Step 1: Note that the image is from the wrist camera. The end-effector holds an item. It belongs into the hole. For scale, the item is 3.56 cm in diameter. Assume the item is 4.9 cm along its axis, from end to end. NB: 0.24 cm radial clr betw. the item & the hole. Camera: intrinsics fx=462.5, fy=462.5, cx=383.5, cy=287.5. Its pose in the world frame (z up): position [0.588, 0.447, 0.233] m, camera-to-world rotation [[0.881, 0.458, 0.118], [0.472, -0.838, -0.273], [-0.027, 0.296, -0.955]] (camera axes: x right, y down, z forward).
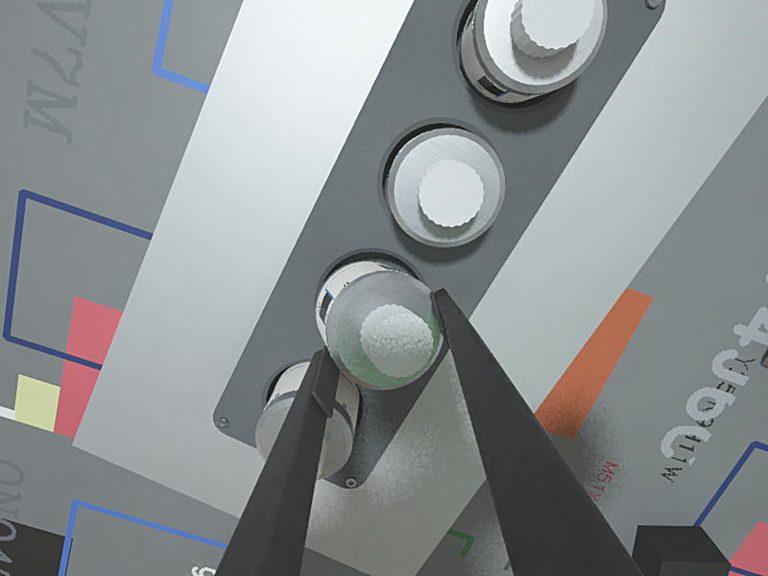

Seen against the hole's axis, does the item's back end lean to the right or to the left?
Right
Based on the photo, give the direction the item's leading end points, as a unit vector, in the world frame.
[-0.19, -0.25, -0.95]
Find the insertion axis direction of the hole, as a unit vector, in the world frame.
[0.00, 0.00, -1.00]
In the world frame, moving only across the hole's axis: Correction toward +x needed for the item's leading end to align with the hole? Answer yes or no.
Yes
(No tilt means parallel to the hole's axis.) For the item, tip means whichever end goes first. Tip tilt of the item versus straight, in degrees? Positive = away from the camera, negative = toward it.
+10.5°
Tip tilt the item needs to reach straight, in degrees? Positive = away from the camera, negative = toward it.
-10.5°
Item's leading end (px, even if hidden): (363, 308)
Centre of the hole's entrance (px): (372, 304)
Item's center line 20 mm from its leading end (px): (376, 320)
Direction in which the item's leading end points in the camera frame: [-0.25, -0.16, 0.95]
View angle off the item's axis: 17.0°
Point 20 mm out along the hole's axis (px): (368, 324)
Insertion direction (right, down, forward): [0.03, -0.30, 0.95]
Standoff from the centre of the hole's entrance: 6 mm
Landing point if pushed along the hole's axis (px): (364, 303)
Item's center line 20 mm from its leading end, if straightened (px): (358, 329)
